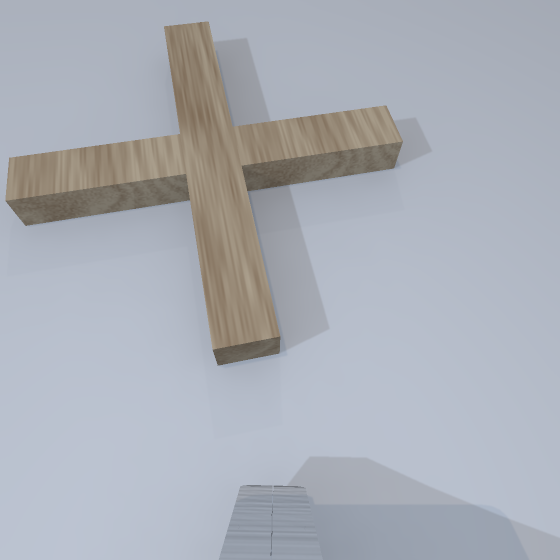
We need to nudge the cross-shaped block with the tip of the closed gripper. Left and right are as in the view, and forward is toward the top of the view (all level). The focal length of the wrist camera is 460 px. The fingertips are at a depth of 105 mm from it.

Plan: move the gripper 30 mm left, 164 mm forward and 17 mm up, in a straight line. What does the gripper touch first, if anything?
The cross-shaped block
